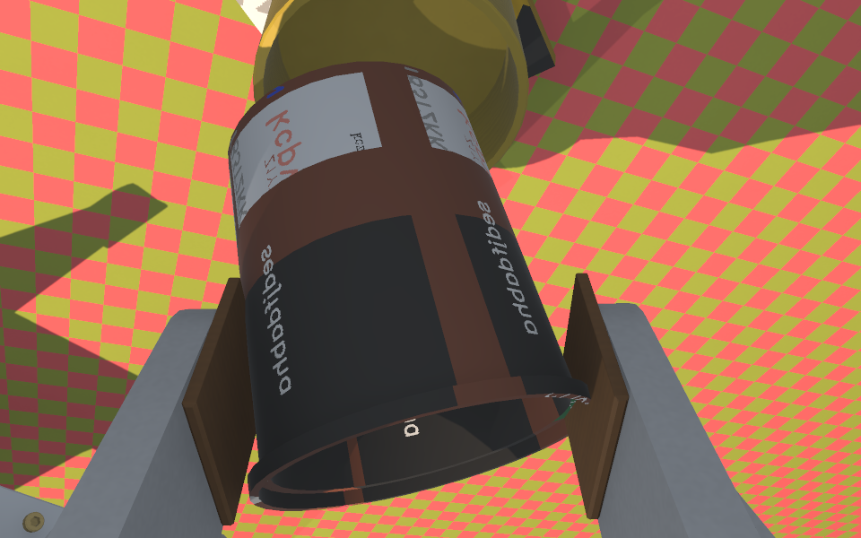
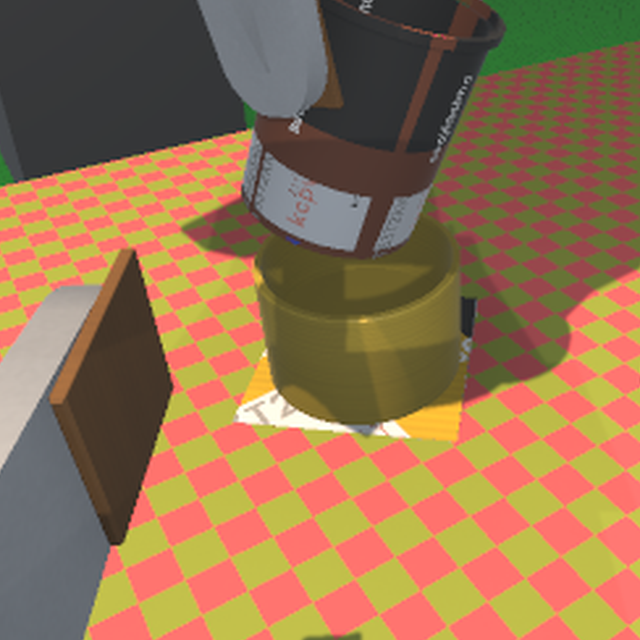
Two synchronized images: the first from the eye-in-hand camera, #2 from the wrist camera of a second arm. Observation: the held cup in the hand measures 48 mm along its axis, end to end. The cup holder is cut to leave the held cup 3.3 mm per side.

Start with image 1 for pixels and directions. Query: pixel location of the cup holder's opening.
(392, 103)
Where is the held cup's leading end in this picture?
(352, 151)
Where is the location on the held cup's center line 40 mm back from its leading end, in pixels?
(412, 396)
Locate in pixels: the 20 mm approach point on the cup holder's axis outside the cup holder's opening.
(390, 176)
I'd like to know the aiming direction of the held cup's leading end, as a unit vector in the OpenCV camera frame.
[-0.25, -0.86, 0.45]
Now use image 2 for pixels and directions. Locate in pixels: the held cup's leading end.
(328, 205)
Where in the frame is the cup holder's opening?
(357, 255)
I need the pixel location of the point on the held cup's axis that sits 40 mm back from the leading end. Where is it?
(383, 30)
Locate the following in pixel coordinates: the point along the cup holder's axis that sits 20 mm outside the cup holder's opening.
(350, 178)
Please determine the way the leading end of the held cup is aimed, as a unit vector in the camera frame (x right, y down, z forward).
[-0.32, 0.80, 0.50]
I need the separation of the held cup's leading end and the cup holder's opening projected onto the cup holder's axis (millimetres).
15.7 mm
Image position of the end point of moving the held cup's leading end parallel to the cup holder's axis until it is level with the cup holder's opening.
(334, 265)
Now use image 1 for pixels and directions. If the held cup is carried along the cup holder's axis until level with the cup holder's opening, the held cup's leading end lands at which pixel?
(356, 95)
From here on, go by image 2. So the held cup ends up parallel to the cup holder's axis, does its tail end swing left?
Yes
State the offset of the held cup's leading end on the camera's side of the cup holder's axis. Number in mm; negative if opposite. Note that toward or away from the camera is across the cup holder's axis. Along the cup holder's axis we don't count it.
3.3
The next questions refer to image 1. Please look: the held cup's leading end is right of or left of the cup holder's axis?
Left
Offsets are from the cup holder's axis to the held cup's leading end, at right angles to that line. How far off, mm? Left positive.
6.1 mm
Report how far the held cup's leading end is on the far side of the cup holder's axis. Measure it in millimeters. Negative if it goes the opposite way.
-0.9
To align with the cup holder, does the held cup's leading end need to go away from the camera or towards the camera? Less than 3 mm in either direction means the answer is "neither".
neither
